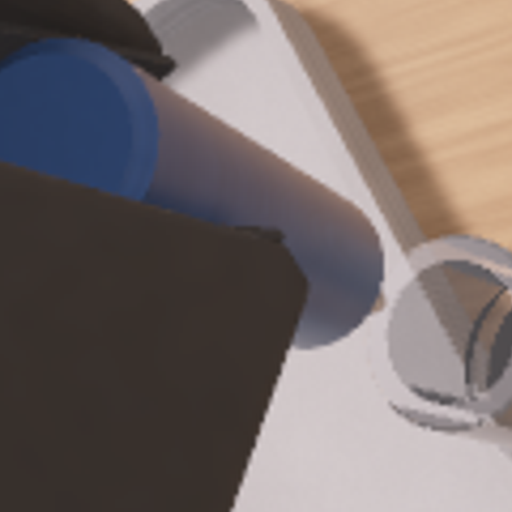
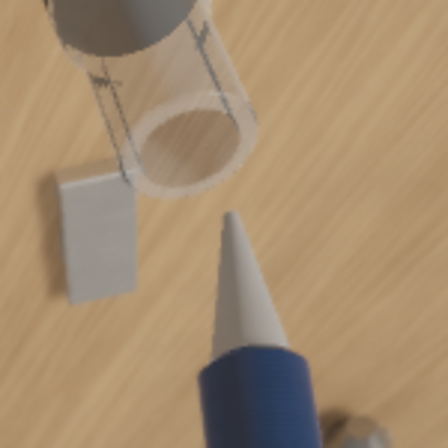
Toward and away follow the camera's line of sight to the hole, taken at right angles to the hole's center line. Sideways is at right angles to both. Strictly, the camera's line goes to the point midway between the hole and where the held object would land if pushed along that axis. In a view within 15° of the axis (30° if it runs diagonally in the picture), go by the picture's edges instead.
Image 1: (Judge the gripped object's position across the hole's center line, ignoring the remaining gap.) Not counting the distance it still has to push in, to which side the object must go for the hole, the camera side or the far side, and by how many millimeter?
To the camera side, 1.4 mm.
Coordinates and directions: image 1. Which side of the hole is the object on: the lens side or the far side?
the far side
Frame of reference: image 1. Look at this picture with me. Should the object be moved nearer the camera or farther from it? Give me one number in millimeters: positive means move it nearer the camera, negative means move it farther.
+1.4 mm
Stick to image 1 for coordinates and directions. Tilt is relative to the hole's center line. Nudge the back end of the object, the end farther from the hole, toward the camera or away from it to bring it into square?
Away from it
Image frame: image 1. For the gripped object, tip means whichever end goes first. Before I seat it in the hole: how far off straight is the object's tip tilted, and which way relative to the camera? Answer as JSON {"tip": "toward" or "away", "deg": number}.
{"tip": "away", "deg": 13}
